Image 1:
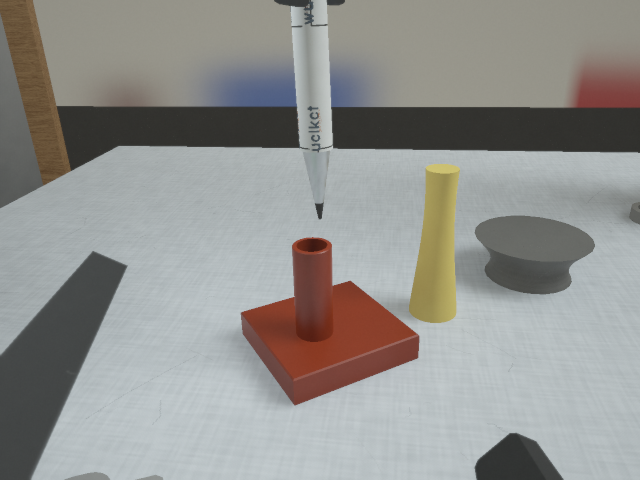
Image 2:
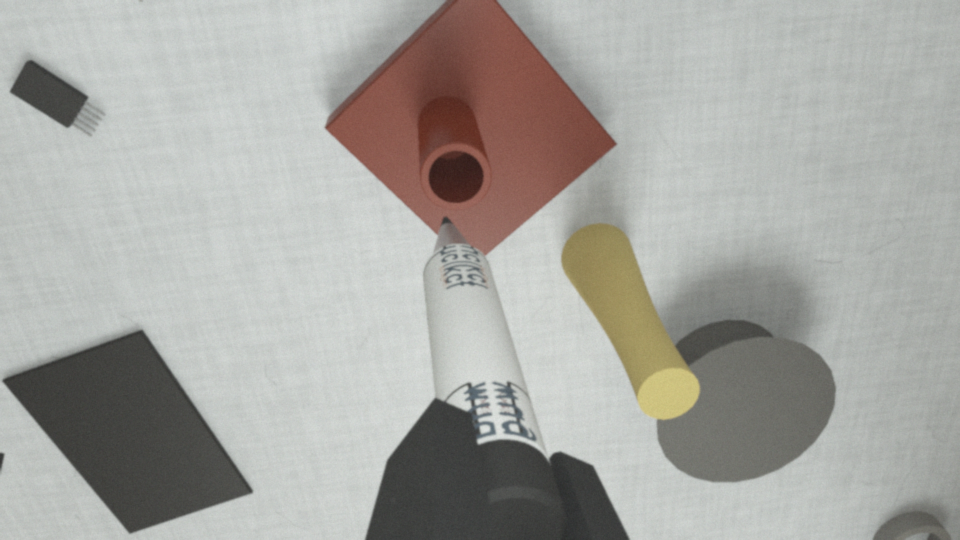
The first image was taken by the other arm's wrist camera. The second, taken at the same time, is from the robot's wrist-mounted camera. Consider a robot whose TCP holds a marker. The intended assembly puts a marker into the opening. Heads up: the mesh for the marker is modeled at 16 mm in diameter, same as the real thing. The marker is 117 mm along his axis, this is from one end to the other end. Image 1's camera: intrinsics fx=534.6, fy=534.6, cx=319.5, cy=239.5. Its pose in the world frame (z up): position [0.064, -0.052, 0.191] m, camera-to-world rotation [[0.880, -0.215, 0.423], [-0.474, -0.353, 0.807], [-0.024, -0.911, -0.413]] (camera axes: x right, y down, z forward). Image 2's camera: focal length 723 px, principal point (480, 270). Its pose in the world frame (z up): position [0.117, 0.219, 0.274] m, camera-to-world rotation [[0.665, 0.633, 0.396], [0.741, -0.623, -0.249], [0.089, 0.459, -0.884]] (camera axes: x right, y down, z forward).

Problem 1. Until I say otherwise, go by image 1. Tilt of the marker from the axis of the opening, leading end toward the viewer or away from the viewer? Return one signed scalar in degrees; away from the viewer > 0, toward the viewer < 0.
-2
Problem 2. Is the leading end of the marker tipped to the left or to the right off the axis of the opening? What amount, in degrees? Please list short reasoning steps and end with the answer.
Leading end at (320, 218)
50 mm back along its center line: (314, 119)
If it were straight, that would be at (317, 120)
The difference has a component of 2.8 px to the left
At about 2.12 px/mm, that's 2.8 / 2.12 = 1.3 mm
Its back end leans asin(1.3 / 50) = 1° that way, so its leading end points to the right
Answer: Right, 1°
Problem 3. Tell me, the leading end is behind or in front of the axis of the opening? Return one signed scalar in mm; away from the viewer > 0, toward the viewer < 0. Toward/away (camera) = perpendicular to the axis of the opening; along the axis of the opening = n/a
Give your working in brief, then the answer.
Image 1: leading end at (320, 218), opening at (311, 245)
Image 2: leading end at (445, 219), opening at (456, 177)
Let g be the gap along the axis, d the offset away from image 1's camera, and s the offset to the right in image 1
s ≈ 4.7 mm
In image 1 it looks 13.2 mm out along the axis: 0.91 g + 0.42 d = 13.2
In image 2 it looks -4.8 mm across the axis (right is positive): 0.99 d + 0.11 s = -4.8
Solving: g = 17.0 mm, d = -5.4 mm
Answer: -5.4
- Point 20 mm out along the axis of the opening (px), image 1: (310, 209)
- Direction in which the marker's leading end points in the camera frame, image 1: [0.05, 0.92, 0.38]
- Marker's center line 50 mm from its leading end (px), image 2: (462, 303)
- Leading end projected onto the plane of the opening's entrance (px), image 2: (443, 196)
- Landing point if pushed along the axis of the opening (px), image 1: (320, 249)
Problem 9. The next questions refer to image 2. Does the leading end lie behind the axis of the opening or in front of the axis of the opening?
Behind
